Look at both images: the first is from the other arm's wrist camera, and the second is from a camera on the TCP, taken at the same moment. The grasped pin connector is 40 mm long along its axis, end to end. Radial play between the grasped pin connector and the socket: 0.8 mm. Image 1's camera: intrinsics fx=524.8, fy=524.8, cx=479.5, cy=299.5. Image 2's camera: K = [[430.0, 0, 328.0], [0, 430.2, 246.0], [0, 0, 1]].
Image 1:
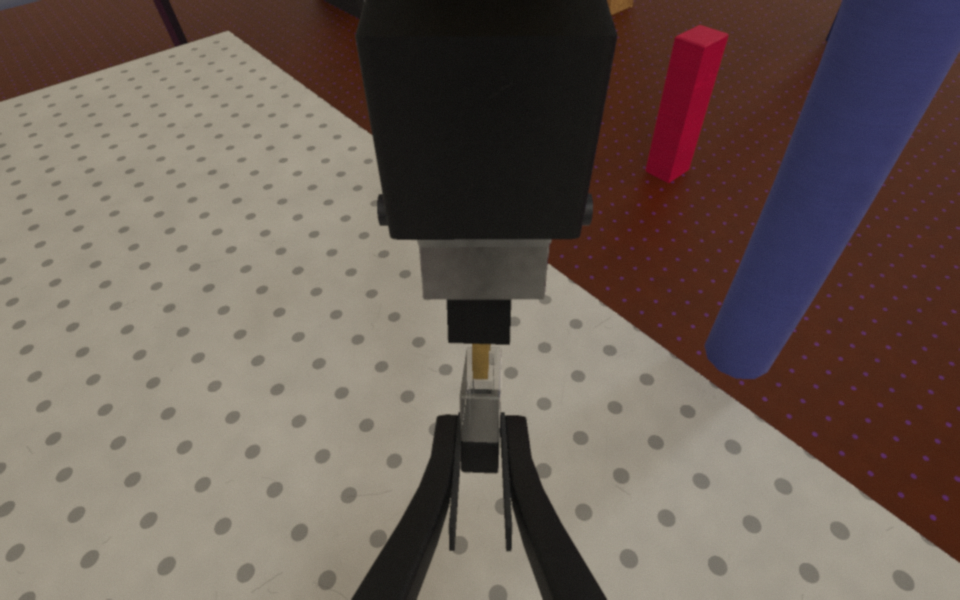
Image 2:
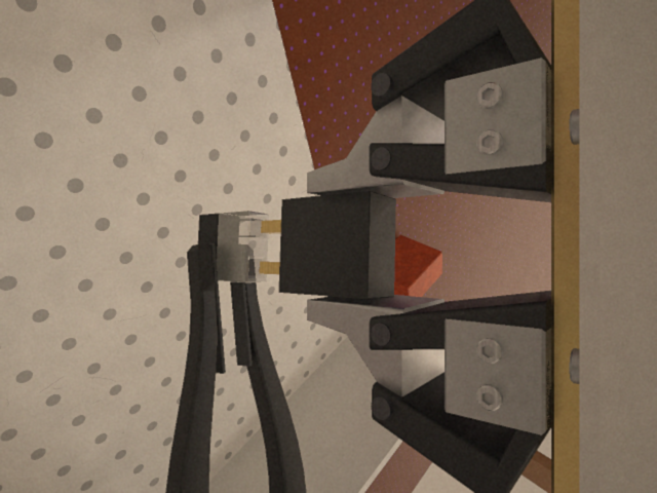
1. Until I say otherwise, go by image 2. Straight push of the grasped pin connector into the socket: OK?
Yes. It's lined up and straight, so push it straight in.
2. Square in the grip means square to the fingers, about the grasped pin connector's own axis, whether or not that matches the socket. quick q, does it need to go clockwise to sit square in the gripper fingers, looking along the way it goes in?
no
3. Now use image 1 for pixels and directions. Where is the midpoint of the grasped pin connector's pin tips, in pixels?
(482, 360)
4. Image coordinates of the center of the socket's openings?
(482, 370)
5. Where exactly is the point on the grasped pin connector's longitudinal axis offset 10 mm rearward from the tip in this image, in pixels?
(482, 324)
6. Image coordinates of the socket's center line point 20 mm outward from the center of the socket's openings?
(482, 296)
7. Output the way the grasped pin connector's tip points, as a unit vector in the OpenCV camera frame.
[0.00, 0.89, 0.46]
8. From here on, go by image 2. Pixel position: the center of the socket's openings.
(257, 247)
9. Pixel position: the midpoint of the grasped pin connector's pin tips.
(264, 247)
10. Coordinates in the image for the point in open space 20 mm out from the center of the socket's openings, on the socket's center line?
(308, 247)
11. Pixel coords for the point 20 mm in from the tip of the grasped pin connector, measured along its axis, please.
(317, 246)
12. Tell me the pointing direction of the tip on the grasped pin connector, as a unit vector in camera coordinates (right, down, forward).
[-0.80, 0.01, 0.60]
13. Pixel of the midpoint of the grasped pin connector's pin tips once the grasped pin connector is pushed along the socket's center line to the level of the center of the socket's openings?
(257, 247)
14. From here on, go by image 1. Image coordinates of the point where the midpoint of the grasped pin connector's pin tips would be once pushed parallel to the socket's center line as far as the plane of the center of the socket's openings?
(482, 370)
